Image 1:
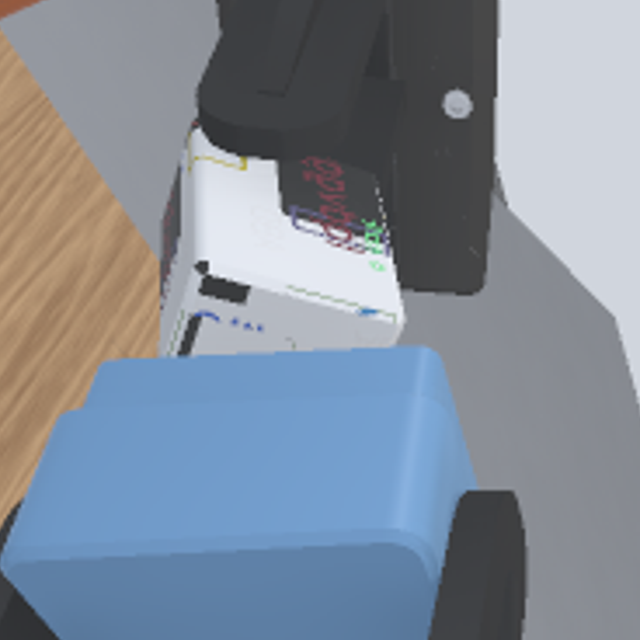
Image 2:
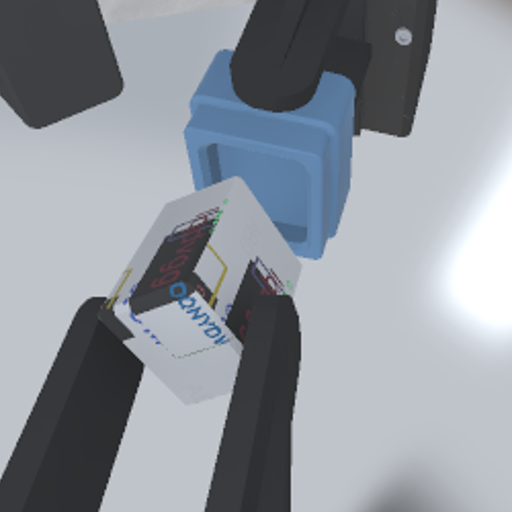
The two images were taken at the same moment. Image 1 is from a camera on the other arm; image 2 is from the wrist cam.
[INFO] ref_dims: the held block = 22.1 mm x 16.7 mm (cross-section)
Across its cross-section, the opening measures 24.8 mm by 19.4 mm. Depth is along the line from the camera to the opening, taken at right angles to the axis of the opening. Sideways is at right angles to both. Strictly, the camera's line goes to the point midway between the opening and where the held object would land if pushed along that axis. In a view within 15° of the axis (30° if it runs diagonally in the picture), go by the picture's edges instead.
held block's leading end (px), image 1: [284, 353]
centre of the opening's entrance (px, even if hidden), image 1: [307, 444]
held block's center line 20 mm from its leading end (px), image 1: [275, 251]
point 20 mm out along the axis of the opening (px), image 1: [337, 312]
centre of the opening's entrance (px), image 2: [258, 201]
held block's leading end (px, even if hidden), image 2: [236, 235]
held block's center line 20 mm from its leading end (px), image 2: [207, 302]
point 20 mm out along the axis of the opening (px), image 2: [228, 275]
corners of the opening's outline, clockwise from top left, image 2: [202, 145], [304, 166], [306, 249], [218, 231]
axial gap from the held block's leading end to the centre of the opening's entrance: 13.9 mm
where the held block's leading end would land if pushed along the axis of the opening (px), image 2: [257, 184]
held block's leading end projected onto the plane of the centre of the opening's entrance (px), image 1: [260, 448]
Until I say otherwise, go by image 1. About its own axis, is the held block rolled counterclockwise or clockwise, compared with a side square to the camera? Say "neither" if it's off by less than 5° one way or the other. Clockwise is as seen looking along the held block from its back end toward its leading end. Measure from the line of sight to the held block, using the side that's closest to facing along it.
counterclockwise
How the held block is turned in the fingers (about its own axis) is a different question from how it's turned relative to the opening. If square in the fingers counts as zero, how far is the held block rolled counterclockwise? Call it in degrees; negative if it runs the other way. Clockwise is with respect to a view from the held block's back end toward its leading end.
21
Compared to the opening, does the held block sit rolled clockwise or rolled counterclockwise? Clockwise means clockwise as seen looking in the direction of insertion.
counterclockwise
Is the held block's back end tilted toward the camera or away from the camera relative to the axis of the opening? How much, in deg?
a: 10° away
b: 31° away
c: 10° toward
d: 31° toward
a
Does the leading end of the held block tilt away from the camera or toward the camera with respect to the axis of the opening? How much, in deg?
toward, 10°
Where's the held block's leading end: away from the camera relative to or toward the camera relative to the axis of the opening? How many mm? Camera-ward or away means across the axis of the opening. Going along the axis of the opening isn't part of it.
away, 2.3 mm
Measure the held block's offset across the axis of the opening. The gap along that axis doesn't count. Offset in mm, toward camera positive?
-2.3 mm
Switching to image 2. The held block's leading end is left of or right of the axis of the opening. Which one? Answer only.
left
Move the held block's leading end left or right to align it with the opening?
right
